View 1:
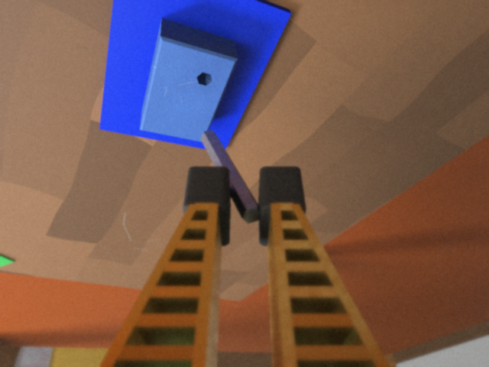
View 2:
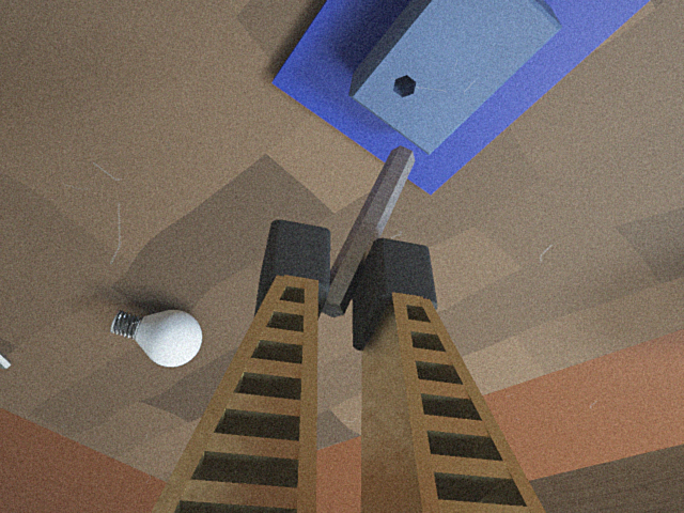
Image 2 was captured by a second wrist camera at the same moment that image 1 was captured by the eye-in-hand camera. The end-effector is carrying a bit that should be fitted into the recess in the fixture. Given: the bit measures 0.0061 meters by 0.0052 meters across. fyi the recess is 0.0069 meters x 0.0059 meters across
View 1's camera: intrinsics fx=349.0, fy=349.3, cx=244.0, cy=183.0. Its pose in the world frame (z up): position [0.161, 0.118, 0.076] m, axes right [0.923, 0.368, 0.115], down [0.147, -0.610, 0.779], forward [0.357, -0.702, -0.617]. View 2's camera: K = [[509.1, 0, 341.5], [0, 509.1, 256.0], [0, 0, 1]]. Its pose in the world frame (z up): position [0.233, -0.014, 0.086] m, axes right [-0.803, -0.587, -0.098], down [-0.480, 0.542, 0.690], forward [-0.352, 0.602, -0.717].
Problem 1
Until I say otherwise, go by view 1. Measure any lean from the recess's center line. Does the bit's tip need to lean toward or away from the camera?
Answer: It needs to lean toward the camera.
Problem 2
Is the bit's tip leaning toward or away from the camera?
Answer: It's leaning away from the camera.
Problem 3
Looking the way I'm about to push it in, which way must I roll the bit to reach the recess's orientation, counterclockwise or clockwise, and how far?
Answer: Clockwise, 22°.
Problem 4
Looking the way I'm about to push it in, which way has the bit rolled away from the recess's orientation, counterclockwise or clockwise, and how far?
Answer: Counterclockwise, 22°.
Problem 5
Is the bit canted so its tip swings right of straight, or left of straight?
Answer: Left
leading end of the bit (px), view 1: x=208, y=136
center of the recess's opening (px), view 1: x=204, y=79
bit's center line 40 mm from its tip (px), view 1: x=247, y=205
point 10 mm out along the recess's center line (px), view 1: x=205, y=93
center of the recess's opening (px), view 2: x=404, y=86
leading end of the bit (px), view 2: x=403, y=154
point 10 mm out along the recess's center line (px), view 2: x=404, y=103
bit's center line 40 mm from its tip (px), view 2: x=337, y=290
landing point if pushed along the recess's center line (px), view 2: x=404, y=86
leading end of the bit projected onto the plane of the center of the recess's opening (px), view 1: x=204, y=78
